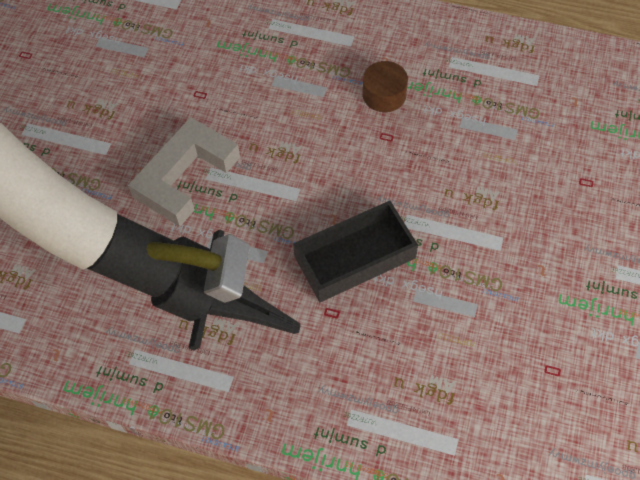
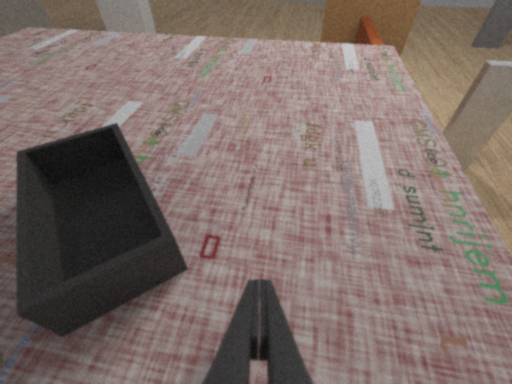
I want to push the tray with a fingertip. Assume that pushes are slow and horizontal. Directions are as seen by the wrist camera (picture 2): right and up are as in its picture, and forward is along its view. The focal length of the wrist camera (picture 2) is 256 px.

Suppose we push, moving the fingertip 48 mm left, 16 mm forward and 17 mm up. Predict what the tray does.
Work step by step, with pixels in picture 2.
The push goes from (259, 286) to (158, 238).
In picture 2, it goes mostly left.
The center of mass is at (99, 210). Projected to the push's height, it's at (94, 203).
The push's line passes through the center of mass.
Pushing left, through the center of mass, slides it with almost no turn.
Answer: It slides along with almost no turn.

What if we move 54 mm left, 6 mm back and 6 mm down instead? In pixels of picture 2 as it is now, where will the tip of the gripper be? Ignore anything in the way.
(120, 306)
